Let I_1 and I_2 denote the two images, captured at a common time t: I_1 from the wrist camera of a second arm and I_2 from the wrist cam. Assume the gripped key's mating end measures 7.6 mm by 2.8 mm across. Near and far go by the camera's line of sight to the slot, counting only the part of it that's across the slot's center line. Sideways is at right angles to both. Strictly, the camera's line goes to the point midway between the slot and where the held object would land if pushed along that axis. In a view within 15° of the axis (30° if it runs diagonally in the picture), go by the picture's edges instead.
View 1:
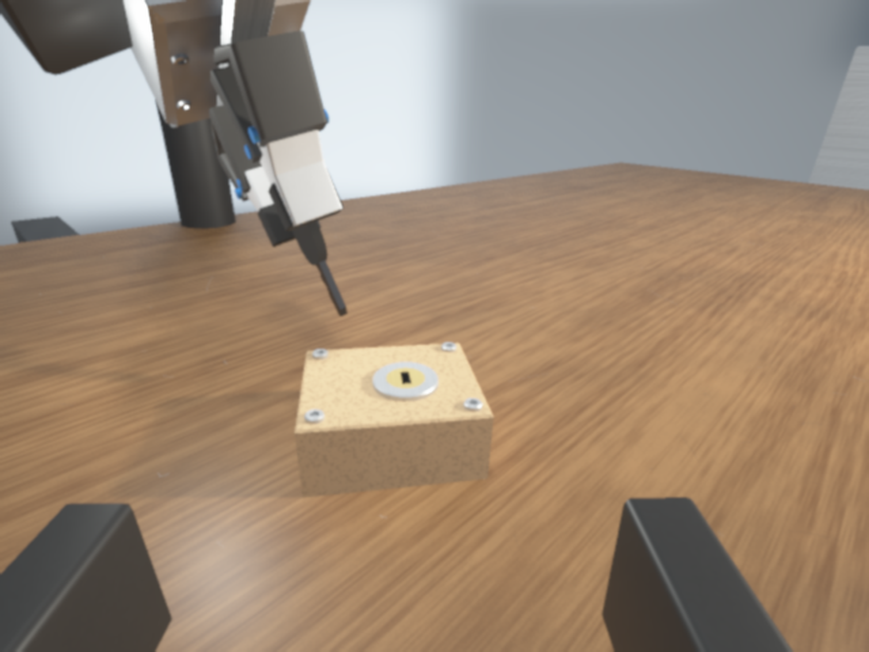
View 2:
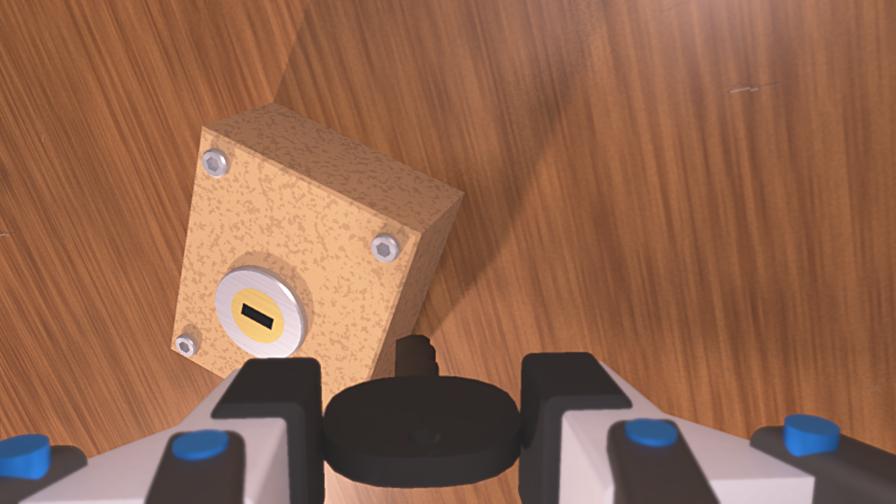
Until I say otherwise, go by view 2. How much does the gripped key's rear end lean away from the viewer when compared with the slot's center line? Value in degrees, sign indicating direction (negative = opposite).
-27

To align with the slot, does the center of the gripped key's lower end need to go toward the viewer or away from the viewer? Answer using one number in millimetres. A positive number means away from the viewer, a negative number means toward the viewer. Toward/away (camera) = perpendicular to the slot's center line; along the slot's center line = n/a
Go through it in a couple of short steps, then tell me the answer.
View 2: tip at (416, 341), slot at (257, 316)
View 1: tip at (343, 315), slot at (405, 377)
Let g be the gap along the axis, d the offset away from view 2's camera, and s the offset downward in view 2
s ≈ 26.0 mm
In view 2 it looks -18.8 mm out along the axis: 0.73 g + 0.68 d - 0.08 s = -18.8
In view 1 it looks -24.9 mm across the axis (right is positive): 0.96 d + 0.27 s = -24.9
Solving: g = 8.1 mm, d = -33.2 mm
Answer: 33.2

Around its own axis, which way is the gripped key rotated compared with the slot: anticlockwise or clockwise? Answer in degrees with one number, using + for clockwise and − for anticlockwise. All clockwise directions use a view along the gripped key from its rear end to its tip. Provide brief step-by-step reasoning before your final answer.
Across its tip, its midline runs from (410, 341) to (422, 341)
Matched to the slot, that would run from (410, 339) to (422, 343)
So it's rolled about 21° anticlockwise
Answer: -21

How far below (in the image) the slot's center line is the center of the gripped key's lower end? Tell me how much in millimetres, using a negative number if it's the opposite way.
26.0
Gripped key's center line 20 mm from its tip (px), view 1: (322, 268)
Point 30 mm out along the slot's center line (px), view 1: (406, 297)
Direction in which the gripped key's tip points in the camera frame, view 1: [0.38, 0.91, 0.18]
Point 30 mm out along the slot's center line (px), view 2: (159, 393)
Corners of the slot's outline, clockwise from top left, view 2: (243, 302), (274, 319), (271, 330), (240, 313)
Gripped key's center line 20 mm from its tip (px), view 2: (419, 381)
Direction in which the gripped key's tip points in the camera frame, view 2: [-0.07, -0.18, 0.98]
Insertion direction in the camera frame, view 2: [0.34, -0.39, 0.86]
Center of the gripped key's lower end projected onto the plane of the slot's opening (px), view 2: (432, 320)
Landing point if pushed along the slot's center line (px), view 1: (344, 333)

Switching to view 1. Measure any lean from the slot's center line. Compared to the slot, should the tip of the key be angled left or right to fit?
Left.

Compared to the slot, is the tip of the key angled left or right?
Right.

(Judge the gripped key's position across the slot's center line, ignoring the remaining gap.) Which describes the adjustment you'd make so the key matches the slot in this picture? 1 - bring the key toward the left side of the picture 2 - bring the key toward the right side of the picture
2
